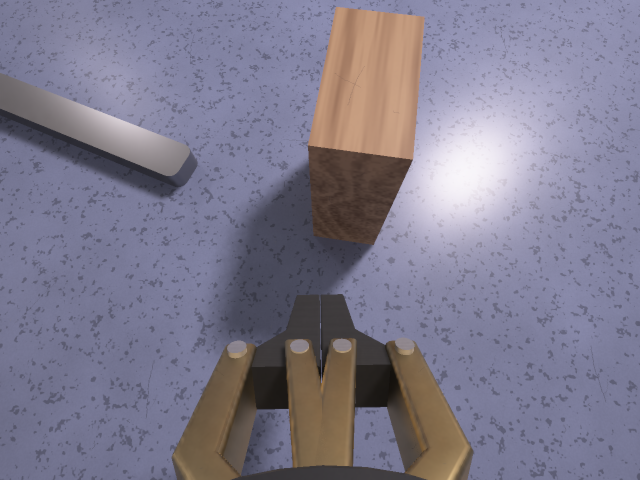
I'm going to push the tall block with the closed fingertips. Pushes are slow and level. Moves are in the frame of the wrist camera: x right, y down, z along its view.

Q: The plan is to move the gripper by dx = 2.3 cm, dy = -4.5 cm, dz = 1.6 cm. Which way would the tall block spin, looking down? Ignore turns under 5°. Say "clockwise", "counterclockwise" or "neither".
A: counterclockwise

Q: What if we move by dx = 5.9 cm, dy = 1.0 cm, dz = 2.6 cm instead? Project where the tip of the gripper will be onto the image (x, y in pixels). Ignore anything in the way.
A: (464, 321)

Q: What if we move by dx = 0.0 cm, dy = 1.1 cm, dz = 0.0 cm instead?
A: (320, 344)

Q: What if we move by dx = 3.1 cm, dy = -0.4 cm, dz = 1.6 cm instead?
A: (401, 292)

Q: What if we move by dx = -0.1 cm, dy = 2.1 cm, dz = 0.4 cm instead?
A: (317, 369)
